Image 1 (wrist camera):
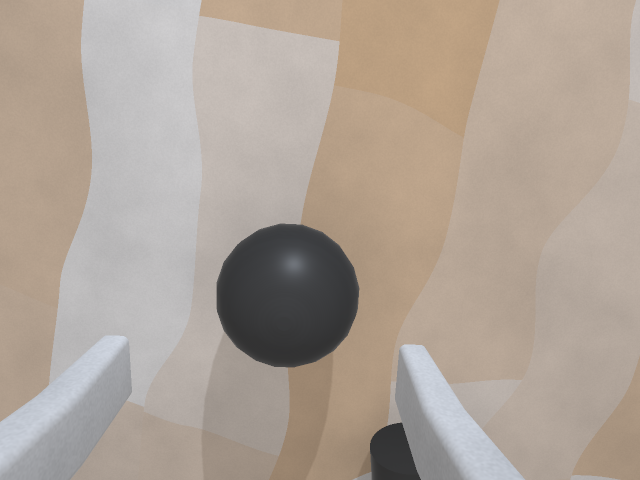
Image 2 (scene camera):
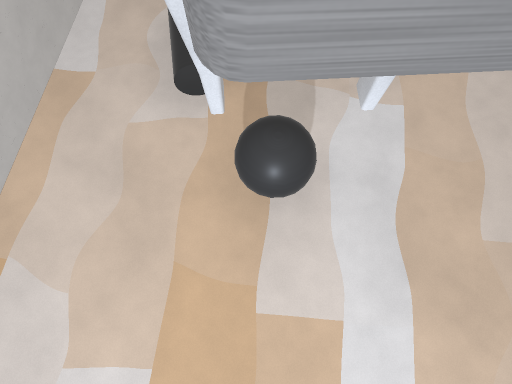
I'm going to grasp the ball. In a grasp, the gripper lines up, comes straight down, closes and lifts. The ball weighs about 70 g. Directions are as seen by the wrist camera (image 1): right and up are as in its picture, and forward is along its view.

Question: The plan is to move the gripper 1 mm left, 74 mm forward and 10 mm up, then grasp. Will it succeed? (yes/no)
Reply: yes

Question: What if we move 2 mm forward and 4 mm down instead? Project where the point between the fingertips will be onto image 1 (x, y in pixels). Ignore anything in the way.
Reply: (265, 385)

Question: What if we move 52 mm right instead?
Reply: (465, 370)
